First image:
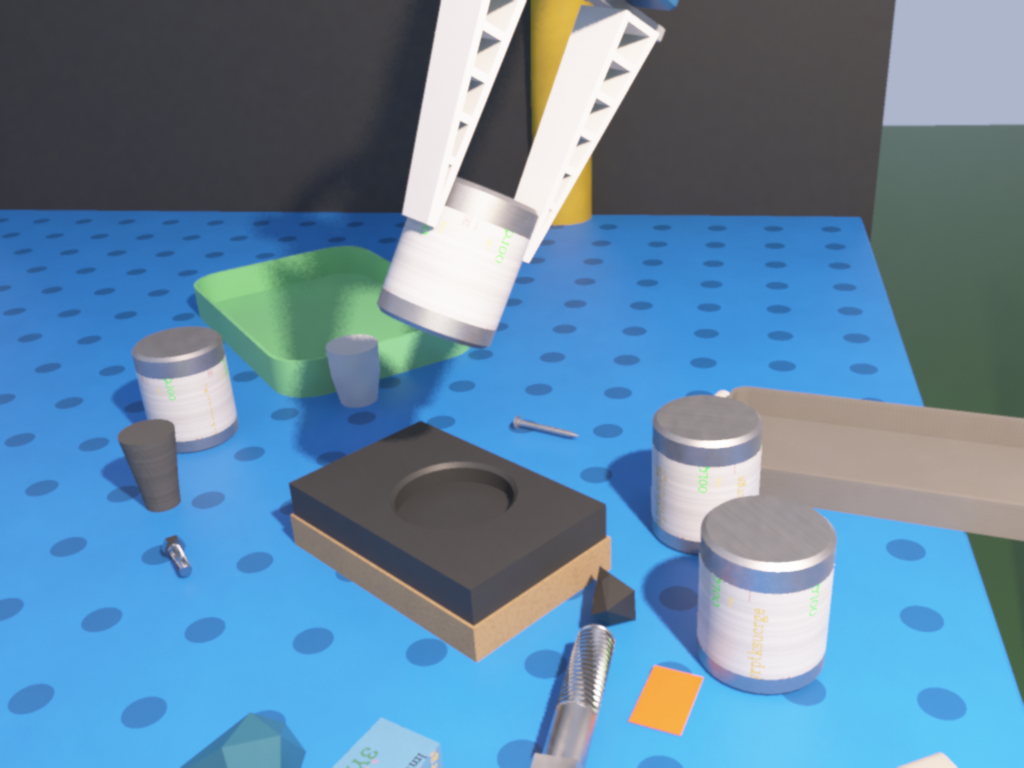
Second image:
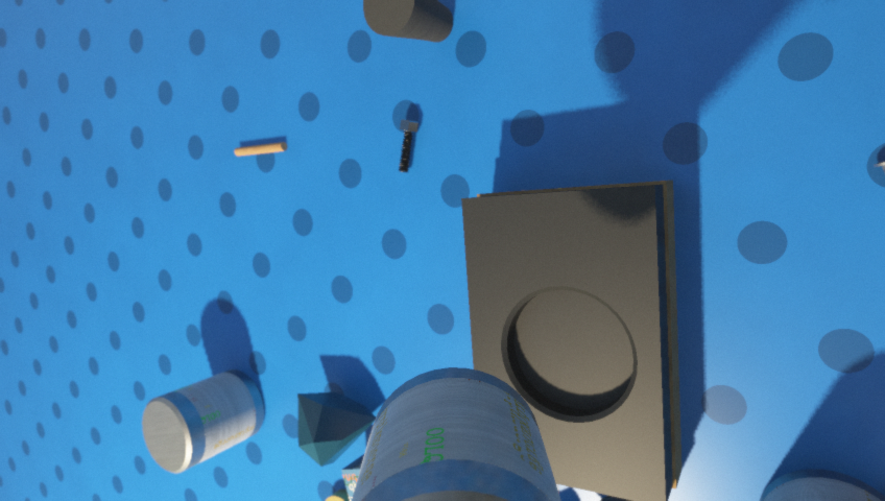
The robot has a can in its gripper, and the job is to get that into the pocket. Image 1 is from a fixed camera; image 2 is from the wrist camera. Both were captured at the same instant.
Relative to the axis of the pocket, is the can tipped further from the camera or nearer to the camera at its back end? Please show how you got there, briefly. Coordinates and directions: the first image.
If it were straight, the can would be seen about 68° from end-on
It's seen about 84° from end-on
Its back end leans 84 - 68 = 16° further from the camera, so its leading end points nearer to the camera
So: further
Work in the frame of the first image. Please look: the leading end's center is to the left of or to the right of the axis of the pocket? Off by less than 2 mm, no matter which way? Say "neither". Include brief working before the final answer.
Leading end at [432, 328], pocket at [453, 493]
Gap along the axis ≈ 85.2 mm
Pushed straight in, it lands at [448, 501]
Its miss has a component of 6.0 px to the left
Scale that way ≈ 2.18 px/mm
Offset = 6.0 / 2.18 = 2.8 mm
So: left
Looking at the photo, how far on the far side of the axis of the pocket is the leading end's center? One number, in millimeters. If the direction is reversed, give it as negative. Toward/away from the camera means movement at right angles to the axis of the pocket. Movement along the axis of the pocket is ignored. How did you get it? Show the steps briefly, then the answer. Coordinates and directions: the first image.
The first image: leading end at [432, 328], pocket at [453, 493]
The second image: leading end at [455, 444], pocket at [564, 354]
Let g be the gap along the axis, d the offset away from the first image's camera, and s the offset to the right in the first image
s ≈ -2.8 mm
In the first image it looks 69.8 mm out along the axis: 0.85 g + 0.52 d = 69.8
In the second image it looks 42.2 mm out along the axis: 0.43 g - 0.89 d - 0.12 s = 42.2
Solving: g = 85.6 mm, d = -5.7 mm
So: -5.7
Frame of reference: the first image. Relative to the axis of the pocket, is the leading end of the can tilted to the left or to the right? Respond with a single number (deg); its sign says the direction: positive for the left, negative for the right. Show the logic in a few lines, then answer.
Leading end at [432, 328]
50 mm back along its center line: [473, 216]
If it were straight, that would be at [421, 212]
The difference has a component of 53.0 px to the right
At about 2.46 px/mm, that's 53.0 / 2.46 = 21.5 mm
Its back end leans asin(21.5 / 50) = 25° that way, so its leading end points to the left
So: 25
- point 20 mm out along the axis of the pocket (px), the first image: [450, 456]
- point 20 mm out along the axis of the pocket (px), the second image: [548, 369]
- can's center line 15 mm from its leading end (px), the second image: [455, 473]
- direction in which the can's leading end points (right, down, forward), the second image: [0.02, -0.19, 0.98]
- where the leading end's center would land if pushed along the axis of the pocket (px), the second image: [552, 360]
